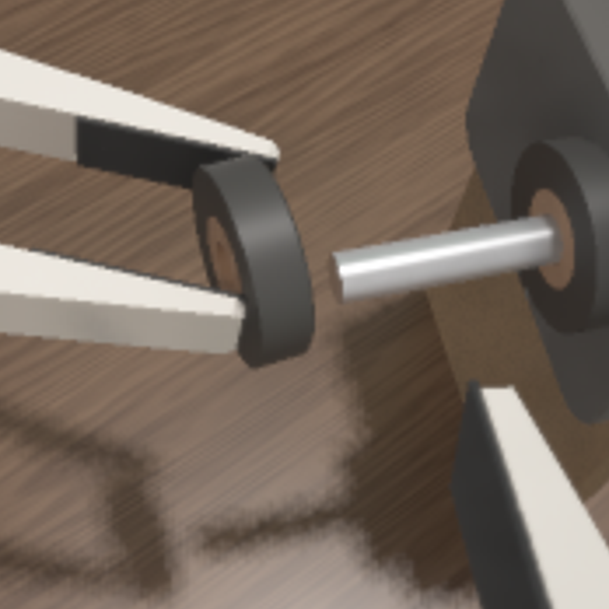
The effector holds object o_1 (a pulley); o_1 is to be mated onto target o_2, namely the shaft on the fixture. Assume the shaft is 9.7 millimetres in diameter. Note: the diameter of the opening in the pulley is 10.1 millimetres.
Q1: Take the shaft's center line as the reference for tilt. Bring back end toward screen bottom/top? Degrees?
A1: Toward screen top, 6°

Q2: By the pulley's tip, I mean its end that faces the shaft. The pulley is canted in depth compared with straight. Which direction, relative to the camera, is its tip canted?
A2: Away from the camera

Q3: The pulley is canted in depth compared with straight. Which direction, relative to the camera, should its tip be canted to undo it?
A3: Toward the camera

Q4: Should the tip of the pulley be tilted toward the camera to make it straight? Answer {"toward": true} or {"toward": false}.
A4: {"toward": true}

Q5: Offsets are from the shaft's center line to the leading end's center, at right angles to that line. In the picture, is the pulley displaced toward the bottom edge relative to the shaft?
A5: No

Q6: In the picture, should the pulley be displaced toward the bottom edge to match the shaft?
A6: Yes

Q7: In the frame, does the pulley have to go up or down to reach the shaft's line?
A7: It has to go down in the frame.
